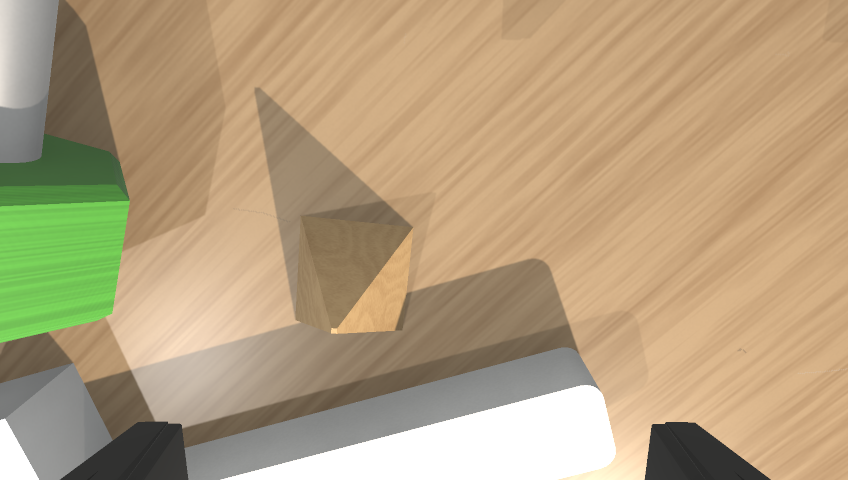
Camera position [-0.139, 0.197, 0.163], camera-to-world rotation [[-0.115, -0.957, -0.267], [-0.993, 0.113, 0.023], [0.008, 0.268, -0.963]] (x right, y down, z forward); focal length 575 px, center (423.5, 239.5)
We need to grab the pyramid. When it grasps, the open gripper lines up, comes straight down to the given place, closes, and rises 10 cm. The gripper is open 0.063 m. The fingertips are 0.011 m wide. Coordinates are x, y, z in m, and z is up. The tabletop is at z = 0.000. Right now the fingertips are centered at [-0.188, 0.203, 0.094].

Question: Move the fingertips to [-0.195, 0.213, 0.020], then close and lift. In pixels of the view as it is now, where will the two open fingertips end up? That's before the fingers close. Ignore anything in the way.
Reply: [266, 305] and [503, 305]

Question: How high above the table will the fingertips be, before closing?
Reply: 0.020 m

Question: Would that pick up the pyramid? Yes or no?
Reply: Yes
